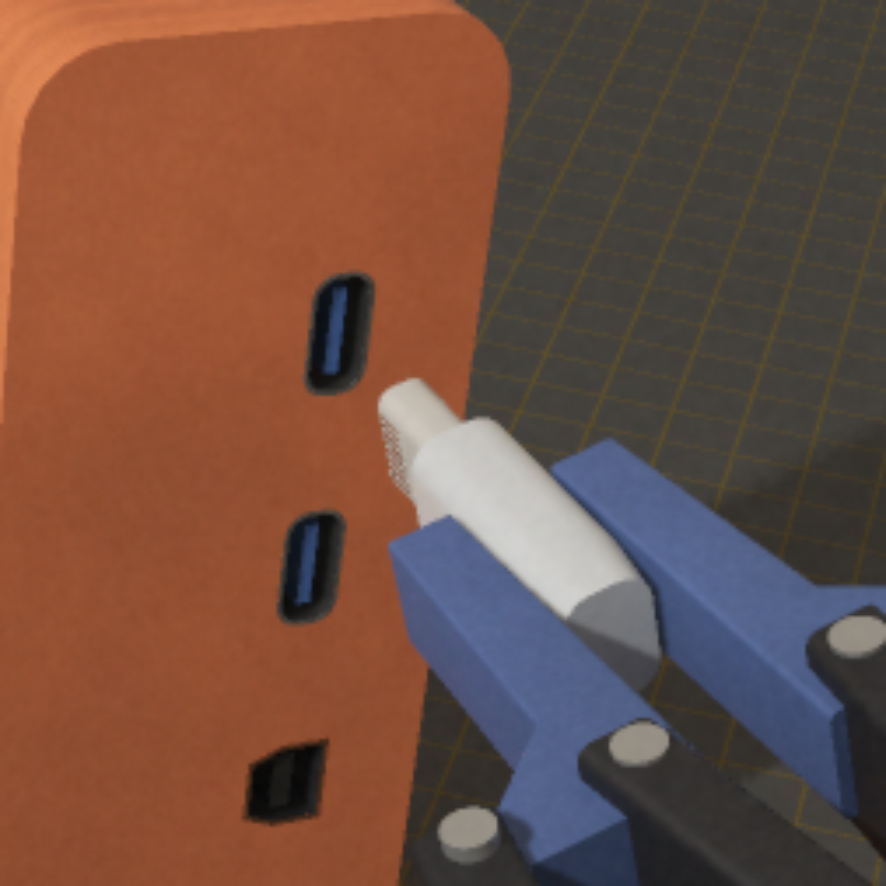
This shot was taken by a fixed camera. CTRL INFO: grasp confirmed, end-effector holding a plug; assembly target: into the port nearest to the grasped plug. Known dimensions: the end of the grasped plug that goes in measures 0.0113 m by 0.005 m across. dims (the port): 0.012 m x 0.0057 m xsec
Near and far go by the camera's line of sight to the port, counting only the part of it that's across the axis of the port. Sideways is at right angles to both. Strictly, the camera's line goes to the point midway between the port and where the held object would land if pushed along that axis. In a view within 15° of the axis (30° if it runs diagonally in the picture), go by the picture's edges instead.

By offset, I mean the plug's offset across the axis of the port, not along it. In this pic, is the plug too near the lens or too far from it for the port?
Too near
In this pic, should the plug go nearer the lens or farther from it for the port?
Farther
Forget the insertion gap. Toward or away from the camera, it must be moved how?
Away from the camera
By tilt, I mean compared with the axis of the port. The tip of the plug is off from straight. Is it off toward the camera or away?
toward
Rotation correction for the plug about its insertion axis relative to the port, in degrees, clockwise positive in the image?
+19
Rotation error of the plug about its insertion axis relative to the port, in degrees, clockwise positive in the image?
-19
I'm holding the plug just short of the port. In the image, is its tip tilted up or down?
Up
